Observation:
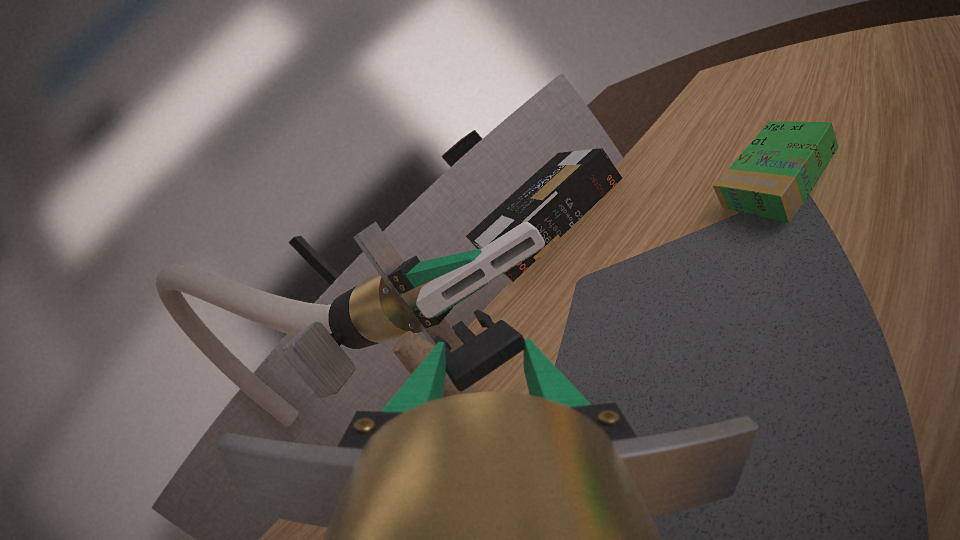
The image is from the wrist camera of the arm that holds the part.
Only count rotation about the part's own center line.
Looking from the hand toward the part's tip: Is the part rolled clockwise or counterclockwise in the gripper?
counterclockwise
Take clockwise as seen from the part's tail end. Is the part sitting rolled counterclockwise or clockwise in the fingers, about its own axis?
counterclockwise
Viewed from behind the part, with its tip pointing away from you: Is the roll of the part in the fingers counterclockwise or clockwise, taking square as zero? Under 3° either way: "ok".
counterclockwise
